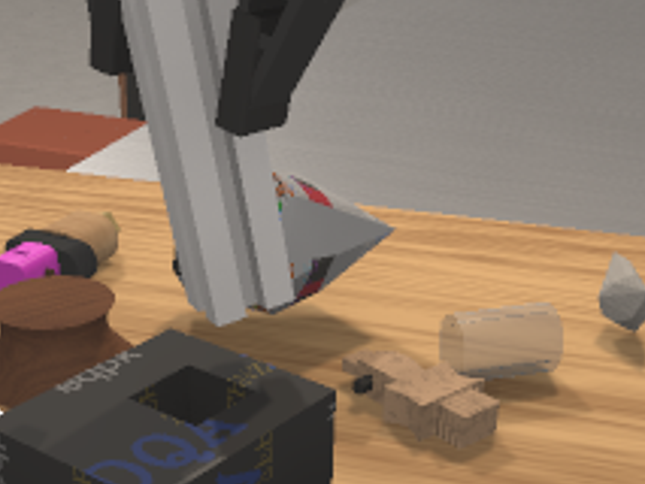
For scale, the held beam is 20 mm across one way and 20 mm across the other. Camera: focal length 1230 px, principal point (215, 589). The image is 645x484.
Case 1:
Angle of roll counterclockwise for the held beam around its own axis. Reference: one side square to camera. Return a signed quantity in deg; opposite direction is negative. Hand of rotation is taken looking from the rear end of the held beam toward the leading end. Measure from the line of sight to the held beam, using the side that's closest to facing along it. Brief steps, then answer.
Across its leading end, its midline runs from (202, 314) to (277, 288)
Square to the camera, that would run from (199, 310) to (281, 292)
So it's rolled about 18° counterclockwise
Answer: +18

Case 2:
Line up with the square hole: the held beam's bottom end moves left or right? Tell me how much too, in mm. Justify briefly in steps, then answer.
Leading end at (240, 301), square hole at (192, 394)
Gap along the axis ≈ 16.0 mm
Pushed straight in, it lands at (241, 361)
Its miss has a component of 49.6 px right
Scale that way ≈ 4.11 px/mm
Offset = 49.6 / 4.11 = 12.1 mm
Answer: 12.1 mm left

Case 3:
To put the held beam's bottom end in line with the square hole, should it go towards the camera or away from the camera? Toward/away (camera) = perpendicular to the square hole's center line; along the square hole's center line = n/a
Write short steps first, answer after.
Leading end at (240, 301), square hole at (192, 394)
Gap along the axis ≈ 16.0 mm
Pushed straight in, it lands at (241, 361)
Its miss has a component of 31.5 px away from the camera
Scale that way ≈ 1.93 px/mm
Offset = 31.5 / 1.93 = 16.3 mm
Answer: towards

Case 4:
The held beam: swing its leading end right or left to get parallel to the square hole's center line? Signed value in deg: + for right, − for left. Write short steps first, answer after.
Leading end at (240, 301)
50 mm back along its center line: (196, 87)
If it were straight, that would be at (238, 85)
The difference has a component of 42.1 px left
At about 4.61 px/mm, that's 42.1 / 4.61 = 9.1 mm
Its rear end leans asin(9.1 / 50) = 10° that way, so its leading end points right
Answer: -10

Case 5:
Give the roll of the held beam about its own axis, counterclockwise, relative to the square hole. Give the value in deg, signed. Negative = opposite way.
-27

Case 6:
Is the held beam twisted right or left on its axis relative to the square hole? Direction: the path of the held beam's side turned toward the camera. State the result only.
left

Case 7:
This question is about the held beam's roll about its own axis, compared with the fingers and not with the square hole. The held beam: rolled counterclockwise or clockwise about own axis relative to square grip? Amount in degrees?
25 degrees clockwise
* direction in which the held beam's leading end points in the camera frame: [0.20, 0.81, 0.56]
